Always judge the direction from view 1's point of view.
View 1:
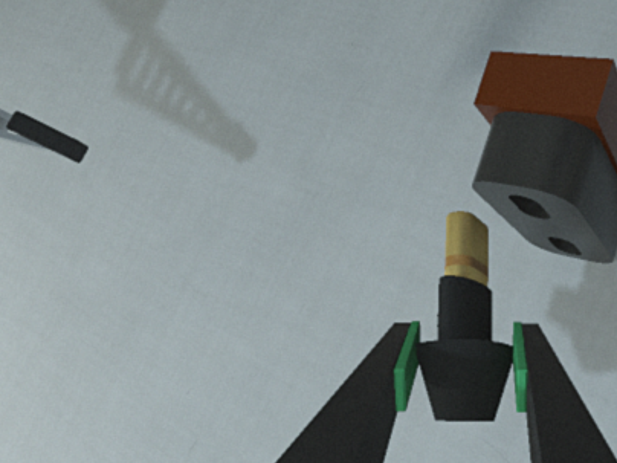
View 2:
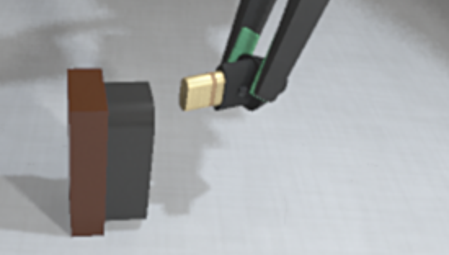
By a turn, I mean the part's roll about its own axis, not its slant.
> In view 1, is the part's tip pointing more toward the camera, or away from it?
Away
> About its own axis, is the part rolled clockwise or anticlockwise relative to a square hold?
Anticlockwise
